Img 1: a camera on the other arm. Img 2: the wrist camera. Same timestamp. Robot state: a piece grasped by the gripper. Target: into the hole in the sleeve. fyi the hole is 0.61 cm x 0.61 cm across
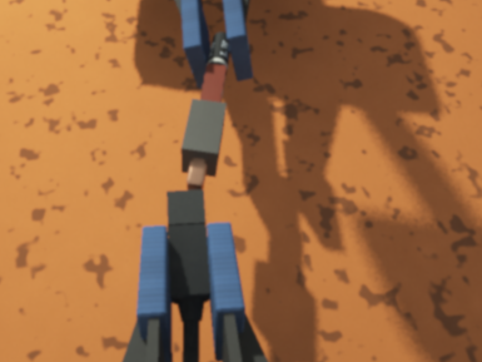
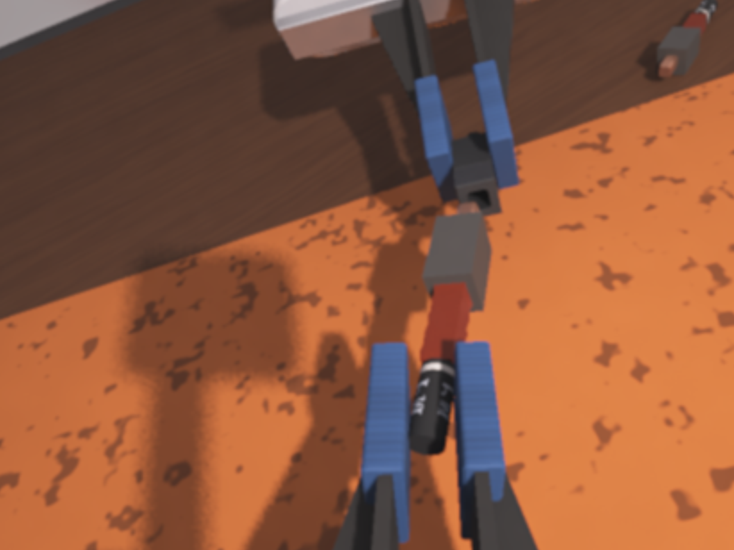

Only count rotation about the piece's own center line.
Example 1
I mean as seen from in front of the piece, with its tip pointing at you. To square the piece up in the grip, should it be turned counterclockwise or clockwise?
Counterclockwise
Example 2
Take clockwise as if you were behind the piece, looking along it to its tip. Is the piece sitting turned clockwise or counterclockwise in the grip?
Counterclockwise
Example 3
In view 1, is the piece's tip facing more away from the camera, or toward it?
Toward
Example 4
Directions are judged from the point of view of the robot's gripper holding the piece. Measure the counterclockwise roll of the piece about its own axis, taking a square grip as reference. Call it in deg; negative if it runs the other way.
16
